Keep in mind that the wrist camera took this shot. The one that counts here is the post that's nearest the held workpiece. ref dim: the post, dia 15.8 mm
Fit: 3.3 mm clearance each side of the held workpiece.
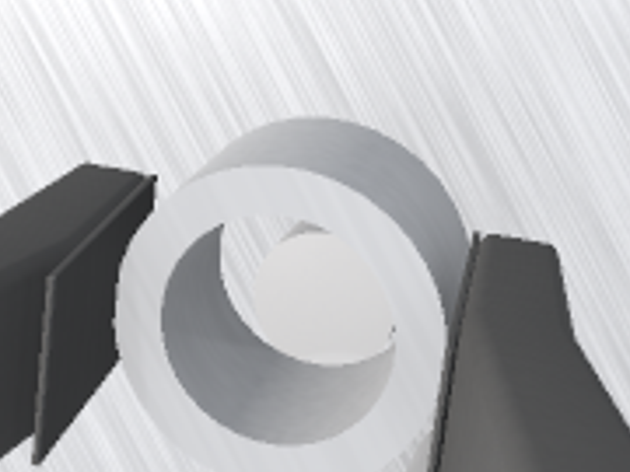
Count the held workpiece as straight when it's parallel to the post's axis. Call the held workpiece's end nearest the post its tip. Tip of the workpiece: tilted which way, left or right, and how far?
3° to the left
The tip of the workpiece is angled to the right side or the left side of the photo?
It is angled to the left side.
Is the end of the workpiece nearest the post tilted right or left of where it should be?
left
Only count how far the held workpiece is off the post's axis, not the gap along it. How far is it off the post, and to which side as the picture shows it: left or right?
0.6 mm to the right
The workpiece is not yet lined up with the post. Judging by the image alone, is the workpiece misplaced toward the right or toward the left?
Toward the right
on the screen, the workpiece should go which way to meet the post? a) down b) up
a
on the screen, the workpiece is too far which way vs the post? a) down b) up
b
